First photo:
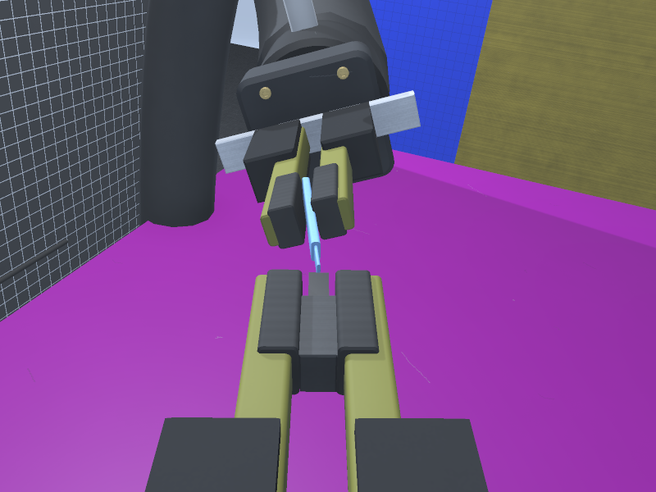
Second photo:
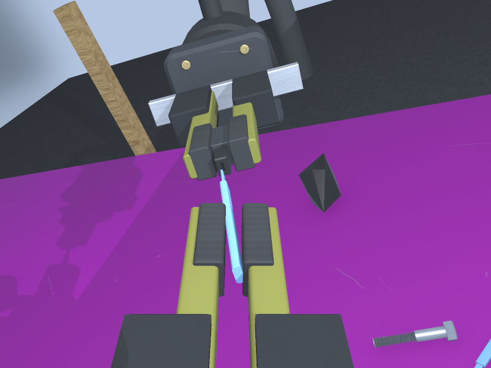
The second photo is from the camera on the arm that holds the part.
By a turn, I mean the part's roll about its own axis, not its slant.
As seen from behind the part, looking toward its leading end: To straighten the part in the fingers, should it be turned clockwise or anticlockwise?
clockwise
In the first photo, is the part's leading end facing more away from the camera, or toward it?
toward
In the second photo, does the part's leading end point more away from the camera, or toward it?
away
